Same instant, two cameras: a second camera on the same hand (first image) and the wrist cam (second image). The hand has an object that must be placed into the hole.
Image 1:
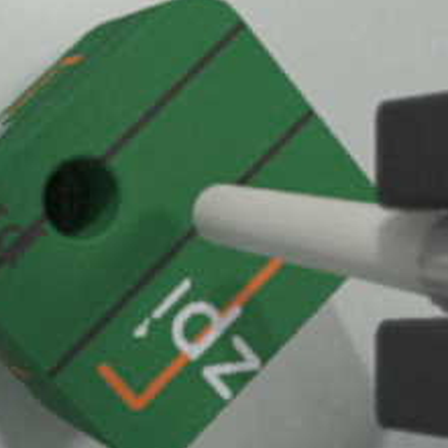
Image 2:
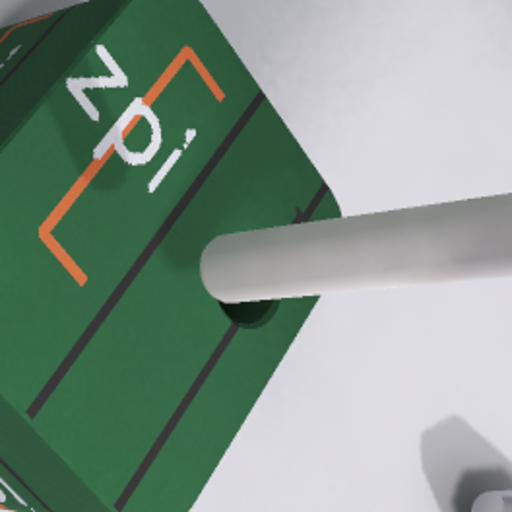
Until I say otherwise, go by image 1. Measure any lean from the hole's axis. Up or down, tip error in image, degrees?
Up 3°
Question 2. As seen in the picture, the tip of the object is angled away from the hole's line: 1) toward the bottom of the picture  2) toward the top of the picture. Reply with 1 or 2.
2
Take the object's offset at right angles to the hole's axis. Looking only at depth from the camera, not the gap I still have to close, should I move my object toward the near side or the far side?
Toward the near side.
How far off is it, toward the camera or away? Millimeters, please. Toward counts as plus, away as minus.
-15.8 mm
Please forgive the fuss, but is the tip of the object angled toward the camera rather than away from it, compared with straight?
No
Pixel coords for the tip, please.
(217, 213)
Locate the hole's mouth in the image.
(83, 199)
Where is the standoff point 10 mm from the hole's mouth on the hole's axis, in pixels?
(107, 201)
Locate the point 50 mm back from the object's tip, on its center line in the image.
(418, 252)
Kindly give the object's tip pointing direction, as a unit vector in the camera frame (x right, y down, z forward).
[-0.25, -0.12, 0.96]
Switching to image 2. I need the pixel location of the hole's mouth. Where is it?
(249, 279)
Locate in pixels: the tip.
(221, 269)
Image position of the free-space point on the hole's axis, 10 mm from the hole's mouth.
(303, 277)
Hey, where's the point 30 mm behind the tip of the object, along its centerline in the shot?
(428, 244)
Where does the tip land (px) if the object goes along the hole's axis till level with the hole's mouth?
(159, 273)
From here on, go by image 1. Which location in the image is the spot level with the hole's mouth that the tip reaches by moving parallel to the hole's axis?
(184, 211)
